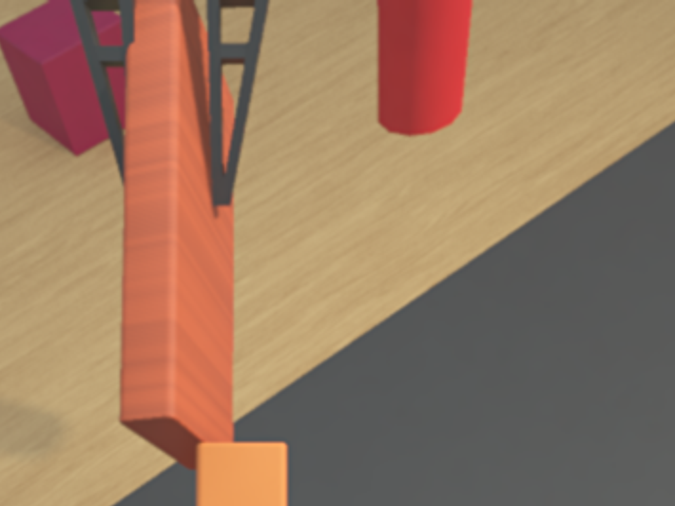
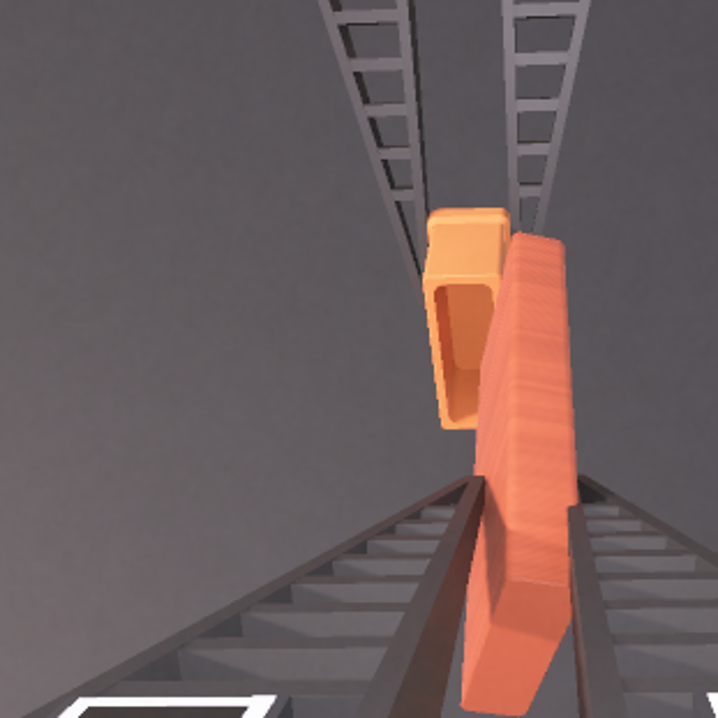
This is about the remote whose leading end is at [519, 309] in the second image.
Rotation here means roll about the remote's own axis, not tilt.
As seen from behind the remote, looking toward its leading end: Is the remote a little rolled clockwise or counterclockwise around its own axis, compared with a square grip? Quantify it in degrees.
Clockwise, 15°
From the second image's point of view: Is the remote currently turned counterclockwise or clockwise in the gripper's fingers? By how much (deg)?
Clockwise, 15°
